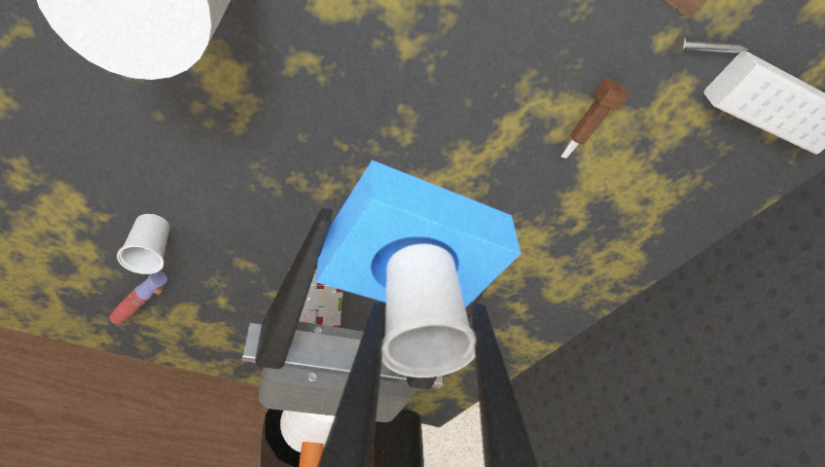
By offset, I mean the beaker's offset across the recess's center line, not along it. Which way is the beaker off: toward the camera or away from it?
Toward the camera, 1.2 mm.
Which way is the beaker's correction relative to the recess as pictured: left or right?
Left
